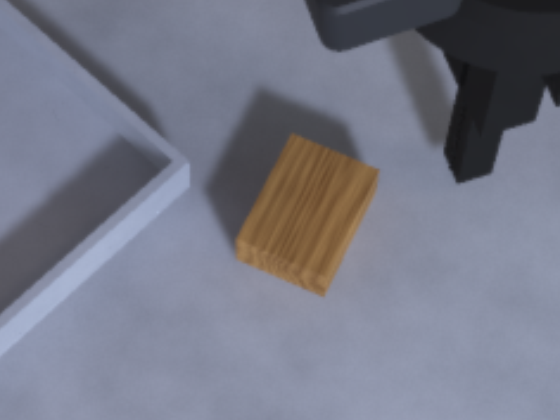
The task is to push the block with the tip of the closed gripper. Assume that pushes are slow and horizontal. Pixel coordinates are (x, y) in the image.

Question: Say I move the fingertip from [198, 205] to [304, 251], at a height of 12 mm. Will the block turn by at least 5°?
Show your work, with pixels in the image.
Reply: In the image, it goes mostly right.
The center of mass is at [307, 214].
The push's line passes below the center of mass.
Pushing right, below the center of mass, turns it counterclockwise.
Answer: Yes
